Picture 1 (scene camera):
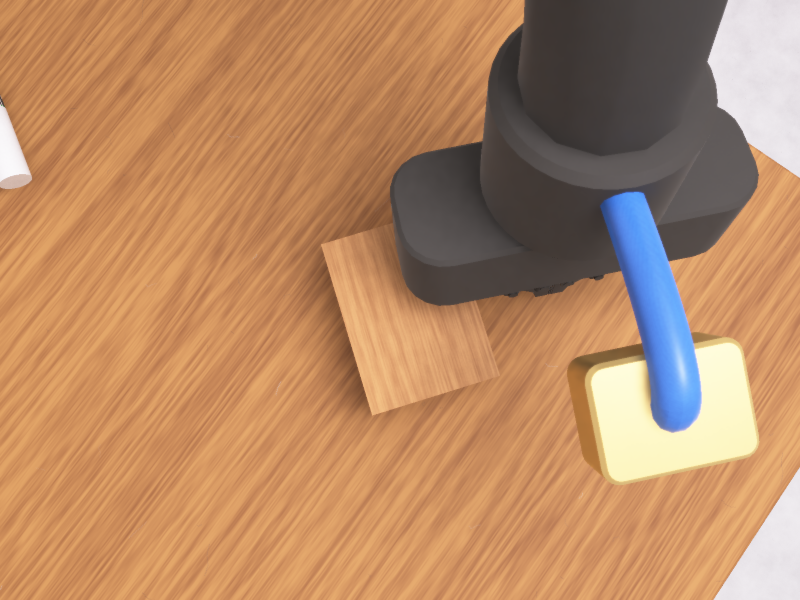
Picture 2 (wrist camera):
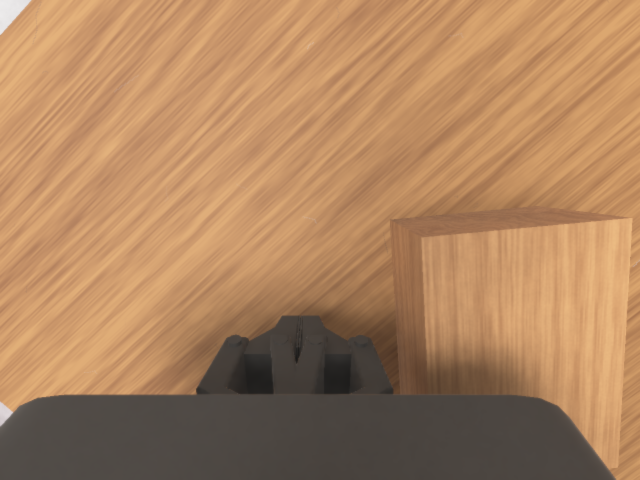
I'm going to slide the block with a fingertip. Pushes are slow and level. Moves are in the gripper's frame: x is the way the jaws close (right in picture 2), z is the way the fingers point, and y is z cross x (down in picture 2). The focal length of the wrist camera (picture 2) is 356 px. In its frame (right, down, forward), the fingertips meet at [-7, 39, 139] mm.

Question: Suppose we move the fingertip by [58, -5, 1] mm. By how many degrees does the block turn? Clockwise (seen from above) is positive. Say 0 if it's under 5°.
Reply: 0

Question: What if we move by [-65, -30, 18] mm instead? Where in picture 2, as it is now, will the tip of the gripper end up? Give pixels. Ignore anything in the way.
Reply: [140, 250]

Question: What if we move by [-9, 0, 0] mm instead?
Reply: [278, 339]

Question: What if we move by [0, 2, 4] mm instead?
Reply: [301, 337]

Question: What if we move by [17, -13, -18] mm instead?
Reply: [349, 345]

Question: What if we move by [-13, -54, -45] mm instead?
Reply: [225, 275]
